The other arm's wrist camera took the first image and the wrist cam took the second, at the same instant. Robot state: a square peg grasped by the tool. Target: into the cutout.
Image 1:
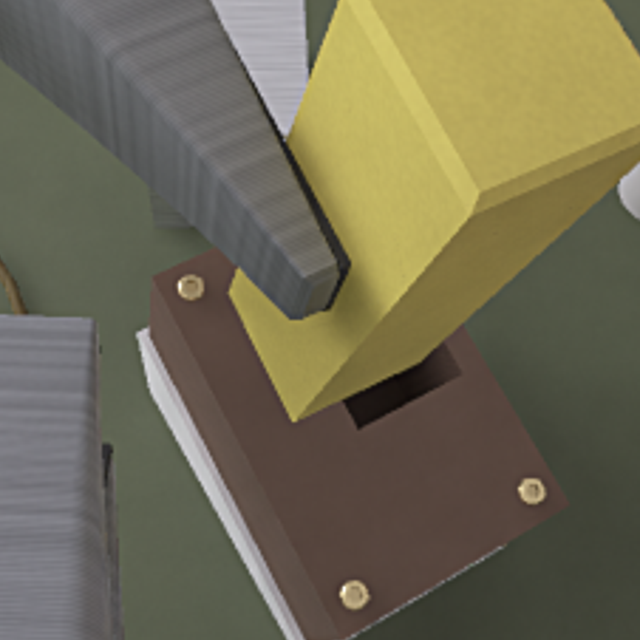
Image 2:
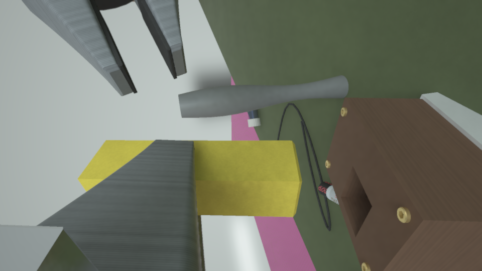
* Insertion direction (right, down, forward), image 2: [1.00, 0.02, -0.02]
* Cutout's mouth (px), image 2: [354, 200]

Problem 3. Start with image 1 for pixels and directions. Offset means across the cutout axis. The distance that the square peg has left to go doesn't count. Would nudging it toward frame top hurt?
No
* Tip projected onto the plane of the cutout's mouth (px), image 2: [367, 180]
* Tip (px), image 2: [295, 178]

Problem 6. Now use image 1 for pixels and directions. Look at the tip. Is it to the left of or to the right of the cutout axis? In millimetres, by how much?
Left, 16 mm

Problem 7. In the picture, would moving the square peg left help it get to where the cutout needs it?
No
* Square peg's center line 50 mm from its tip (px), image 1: [408, 208]
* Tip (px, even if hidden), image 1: [322, 330]
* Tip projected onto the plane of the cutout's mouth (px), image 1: [295, 376]
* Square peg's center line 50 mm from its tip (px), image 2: [179, 176]

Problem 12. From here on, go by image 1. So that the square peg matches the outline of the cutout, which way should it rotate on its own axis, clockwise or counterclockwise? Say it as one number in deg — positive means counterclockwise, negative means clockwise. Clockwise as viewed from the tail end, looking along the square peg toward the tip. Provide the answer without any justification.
2

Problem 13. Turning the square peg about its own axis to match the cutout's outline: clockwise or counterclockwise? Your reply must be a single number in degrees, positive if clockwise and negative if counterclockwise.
-2
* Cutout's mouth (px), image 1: [380, 347]
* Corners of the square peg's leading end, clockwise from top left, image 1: [237, 299], [348, 251], [406, 361], [294, 414]
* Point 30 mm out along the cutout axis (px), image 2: [290, 199]
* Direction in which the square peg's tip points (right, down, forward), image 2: [1.00, 0.00, -0.05]
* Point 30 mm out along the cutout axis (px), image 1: [420, 298]

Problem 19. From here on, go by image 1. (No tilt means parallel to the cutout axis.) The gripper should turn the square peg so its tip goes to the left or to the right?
So the tip goes to the right.
